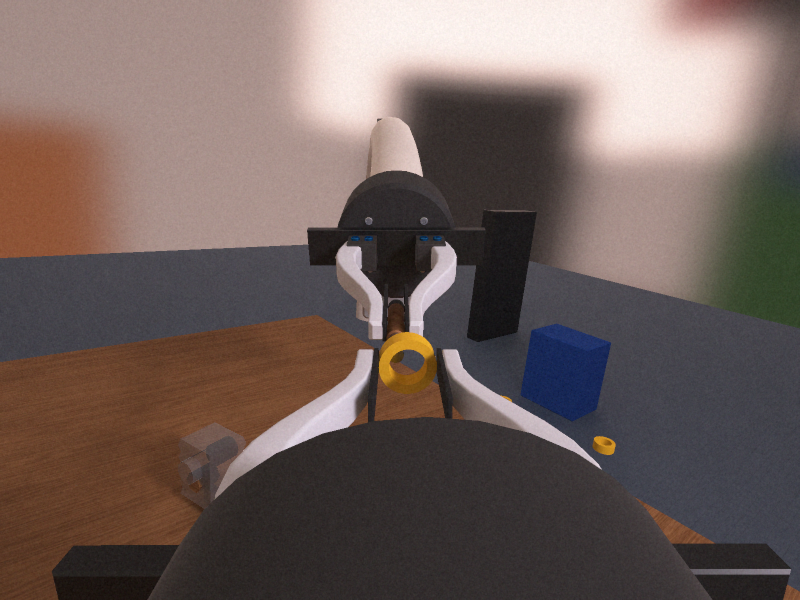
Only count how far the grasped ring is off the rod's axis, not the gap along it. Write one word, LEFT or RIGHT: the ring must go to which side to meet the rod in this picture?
LEFT

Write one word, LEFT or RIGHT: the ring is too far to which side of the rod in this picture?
RIGHT
